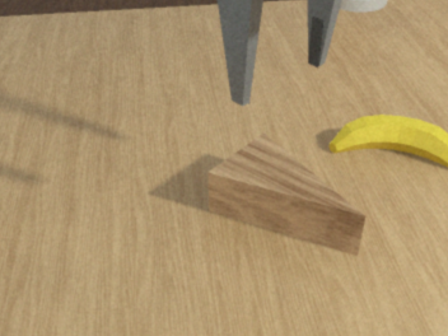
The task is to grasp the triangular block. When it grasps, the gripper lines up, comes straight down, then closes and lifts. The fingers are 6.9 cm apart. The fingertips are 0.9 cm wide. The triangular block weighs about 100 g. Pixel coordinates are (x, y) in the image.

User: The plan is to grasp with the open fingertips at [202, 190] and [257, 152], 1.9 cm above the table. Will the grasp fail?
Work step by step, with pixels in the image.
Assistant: Way in: a finger hits the triangular block at [263, 132].
Answer: Yes
